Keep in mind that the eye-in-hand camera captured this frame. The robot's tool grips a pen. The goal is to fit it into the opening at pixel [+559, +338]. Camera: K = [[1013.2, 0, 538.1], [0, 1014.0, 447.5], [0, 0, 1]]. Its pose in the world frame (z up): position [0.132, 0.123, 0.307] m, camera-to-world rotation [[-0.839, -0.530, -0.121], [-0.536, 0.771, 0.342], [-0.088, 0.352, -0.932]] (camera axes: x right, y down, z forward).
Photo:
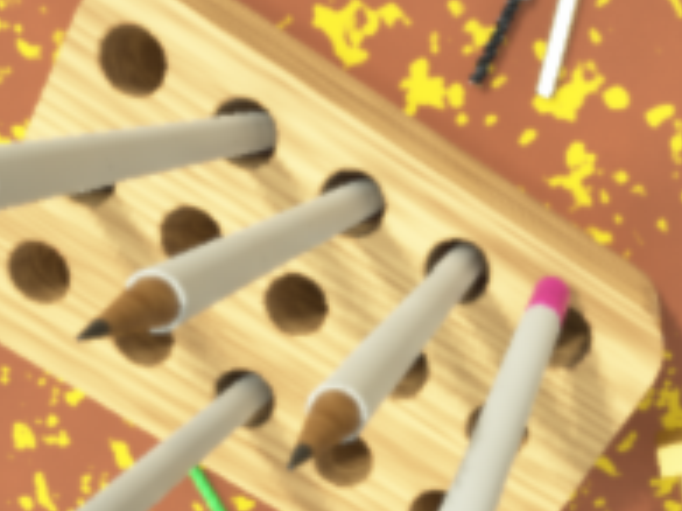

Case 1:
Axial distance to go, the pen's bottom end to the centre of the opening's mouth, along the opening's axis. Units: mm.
Hard to tell at this size: probably 0 to 12 mm. A closer look would help.
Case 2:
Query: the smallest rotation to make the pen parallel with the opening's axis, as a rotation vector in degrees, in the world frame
[14, 3, 0]
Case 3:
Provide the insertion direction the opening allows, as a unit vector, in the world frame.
[0.00, 0.00, -1.00]
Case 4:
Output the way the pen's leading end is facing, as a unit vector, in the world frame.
[0.05, -0.25, -0.97]
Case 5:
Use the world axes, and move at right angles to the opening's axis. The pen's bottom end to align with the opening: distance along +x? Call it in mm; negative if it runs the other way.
-7.1
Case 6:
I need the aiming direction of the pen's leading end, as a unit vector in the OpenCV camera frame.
[0.18, -0.56, 0.81]
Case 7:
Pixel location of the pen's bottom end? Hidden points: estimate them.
(552, 291)
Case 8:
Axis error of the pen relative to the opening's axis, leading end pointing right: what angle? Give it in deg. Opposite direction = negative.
5
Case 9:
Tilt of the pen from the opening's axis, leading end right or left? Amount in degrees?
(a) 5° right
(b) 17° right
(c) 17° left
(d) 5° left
a
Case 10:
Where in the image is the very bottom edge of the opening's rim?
(558, 370)
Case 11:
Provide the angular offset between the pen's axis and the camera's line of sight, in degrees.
27°
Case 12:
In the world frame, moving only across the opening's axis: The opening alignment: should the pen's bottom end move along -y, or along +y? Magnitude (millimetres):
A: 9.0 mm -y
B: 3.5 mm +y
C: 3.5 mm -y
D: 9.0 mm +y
D
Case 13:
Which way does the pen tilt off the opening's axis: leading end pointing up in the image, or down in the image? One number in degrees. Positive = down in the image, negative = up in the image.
-14
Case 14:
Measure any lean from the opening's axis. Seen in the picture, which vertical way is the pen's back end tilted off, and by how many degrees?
Down, 14°
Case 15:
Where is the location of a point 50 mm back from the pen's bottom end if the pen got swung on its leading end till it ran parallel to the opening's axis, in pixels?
(530, 353)
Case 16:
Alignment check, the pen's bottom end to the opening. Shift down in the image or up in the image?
Down
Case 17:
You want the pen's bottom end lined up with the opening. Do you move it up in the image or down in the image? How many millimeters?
Down, 11.4 mm
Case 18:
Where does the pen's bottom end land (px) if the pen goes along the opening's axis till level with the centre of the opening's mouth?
(554, 287)
